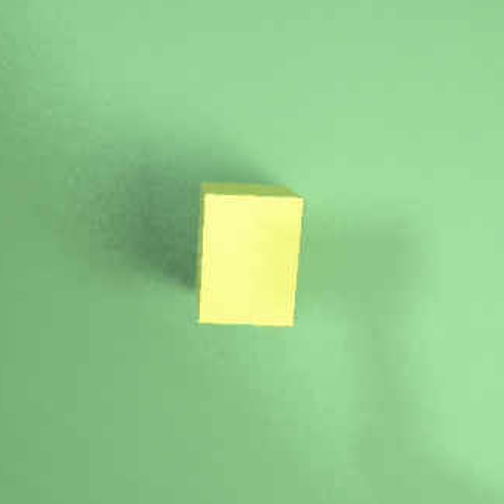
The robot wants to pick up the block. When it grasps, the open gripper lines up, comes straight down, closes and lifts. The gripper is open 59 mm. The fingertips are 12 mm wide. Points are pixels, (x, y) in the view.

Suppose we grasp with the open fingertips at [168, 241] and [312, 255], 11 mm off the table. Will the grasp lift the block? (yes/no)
yes
